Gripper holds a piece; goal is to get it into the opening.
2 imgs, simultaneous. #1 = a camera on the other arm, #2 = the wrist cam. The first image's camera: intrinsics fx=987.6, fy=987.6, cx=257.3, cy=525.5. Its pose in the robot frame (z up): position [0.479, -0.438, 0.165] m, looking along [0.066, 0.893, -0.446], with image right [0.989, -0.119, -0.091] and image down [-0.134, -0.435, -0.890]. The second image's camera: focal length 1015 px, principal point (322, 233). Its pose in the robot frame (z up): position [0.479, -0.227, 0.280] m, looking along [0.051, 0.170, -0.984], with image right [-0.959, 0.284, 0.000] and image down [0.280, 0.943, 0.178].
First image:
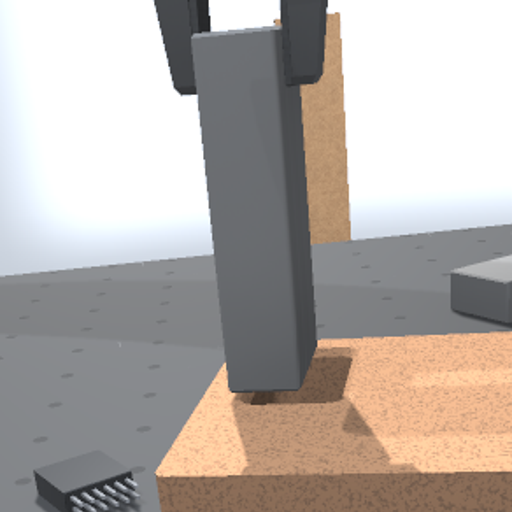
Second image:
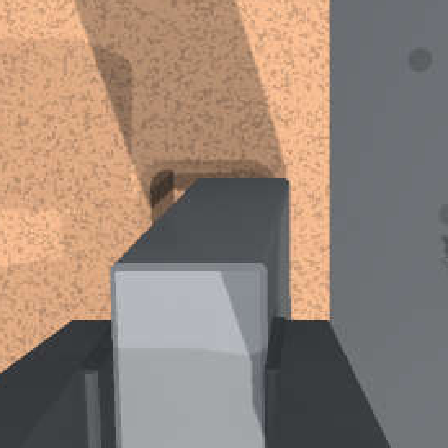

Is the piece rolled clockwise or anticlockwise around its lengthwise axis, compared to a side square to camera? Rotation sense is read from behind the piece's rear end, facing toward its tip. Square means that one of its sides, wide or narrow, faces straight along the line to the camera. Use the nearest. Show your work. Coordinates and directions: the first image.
Across its tip, its midline runs from (244, 370) to (306, 368)
Square to the camera, that would run from (244, 372) to (307, 366)
So it's rolled about 10° clockwise
Answer: clockwise

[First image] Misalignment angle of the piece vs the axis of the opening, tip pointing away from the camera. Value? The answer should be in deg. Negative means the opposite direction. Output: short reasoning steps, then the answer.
If it were straight, the piece would be seen about 72° from end-on
It's seen about 72° from end-on
Its rear end leans 72 - 72 = 0°
Answer: 0

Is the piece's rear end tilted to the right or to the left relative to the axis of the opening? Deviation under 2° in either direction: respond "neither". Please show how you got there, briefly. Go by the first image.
Tip at (275, 369)
50 mm back along its center line: (258, 167)
If it were straight, that would be at (258, 168)
The difference has a component of 0.3 px to the right
At about 4.2 px/mm, that's 0.3 / 4.2 = 0.1 mm
Its rear end leans asin(0.1 / 50) = 0° that way
Answer: neither

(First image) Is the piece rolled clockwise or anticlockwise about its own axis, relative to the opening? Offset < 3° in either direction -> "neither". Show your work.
Across its tip, its midline runs from (244, 370) to (306, 368)
Matched to the opening, that would run from (244, 370) to (306, 368)
So it's rolled about 0°
Answer: neither

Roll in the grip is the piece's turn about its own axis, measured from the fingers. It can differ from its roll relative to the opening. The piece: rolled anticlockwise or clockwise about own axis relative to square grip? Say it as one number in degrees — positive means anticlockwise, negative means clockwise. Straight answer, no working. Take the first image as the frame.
0

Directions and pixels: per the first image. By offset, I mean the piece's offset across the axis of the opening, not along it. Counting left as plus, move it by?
-7.0 mm
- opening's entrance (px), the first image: (302, 374)
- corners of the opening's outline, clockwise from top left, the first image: (271, 352), (353, 348), (339, 399), (245, 402)
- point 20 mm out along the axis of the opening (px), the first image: (297, 298)
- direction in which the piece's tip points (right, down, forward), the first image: [0.09, 0.89, 0.45]
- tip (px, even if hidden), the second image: (244, 270)
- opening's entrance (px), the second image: (210, 274)
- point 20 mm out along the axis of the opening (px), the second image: (197, 299)
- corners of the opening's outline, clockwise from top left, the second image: (148, 170), (267, 170), (269, 374), (154, 374)
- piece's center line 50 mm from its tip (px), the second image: (217, 343)
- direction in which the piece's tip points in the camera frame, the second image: [0.00, -0.18, 0.98]
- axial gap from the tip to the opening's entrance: 1.9 mm
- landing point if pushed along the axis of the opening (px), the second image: (244, 268)
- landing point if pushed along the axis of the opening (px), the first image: (276, 376)
